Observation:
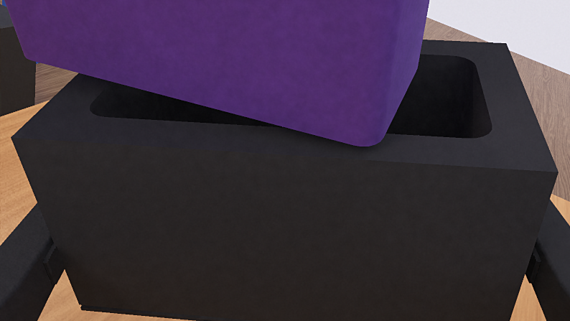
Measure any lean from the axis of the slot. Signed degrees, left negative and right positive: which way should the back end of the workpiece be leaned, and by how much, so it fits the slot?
-2°

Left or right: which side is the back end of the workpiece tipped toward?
Right

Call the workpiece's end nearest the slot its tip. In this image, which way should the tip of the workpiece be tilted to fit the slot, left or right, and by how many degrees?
Right, 2 degrees

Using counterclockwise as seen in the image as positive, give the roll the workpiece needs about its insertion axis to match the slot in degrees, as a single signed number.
14

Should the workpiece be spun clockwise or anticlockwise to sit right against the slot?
anticlockwise

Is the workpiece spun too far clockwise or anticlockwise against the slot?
clockwise

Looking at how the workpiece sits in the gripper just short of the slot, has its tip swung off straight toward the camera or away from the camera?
Its tip has swung 5° away from the camera.

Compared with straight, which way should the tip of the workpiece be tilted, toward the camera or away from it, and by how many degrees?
Toward the camera, 5°

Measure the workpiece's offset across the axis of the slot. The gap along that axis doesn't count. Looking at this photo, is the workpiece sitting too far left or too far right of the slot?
It's sitting too far left.

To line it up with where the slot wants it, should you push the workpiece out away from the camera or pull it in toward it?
Pull in
